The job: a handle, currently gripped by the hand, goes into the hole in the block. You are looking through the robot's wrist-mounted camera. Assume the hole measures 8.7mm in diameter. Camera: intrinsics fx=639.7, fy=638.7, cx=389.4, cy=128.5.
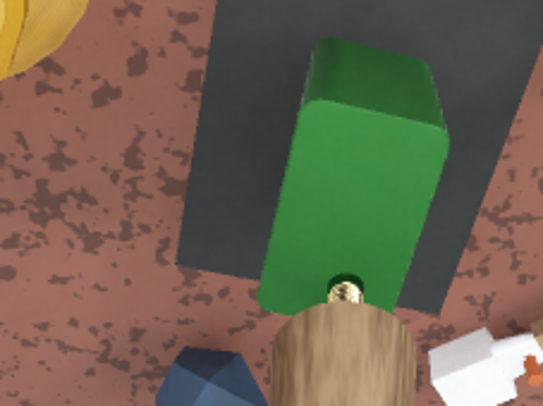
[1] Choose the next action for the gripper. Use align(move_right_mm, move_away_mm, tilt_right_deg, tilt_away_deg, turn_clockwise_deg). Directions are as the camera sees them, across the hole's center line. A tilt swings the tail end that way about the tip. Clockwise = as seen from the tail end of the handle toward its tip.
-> align(-0.1, 0.1, 0, 0, 0)
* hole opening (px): [346, 288]
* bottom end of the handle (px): [346, 295]
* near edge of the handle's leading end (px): [346, 282]
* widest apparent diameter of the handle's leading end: 34 px
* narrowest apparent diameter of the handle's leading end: 26 px
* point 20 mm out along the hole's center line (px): [343, 351]
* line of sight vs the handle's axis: 39.7°
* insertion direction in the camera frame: [-0.04, -0.42, 0.90]
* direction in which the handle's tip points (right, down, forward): [-0.04, -0.42, 0.90]
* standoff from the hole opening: 3 mm
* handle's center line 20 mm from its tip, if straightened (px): [343, 361]
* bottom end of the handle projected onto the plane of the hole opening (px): [346, 287]
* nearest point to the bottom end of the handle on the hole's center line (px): [345, 295]
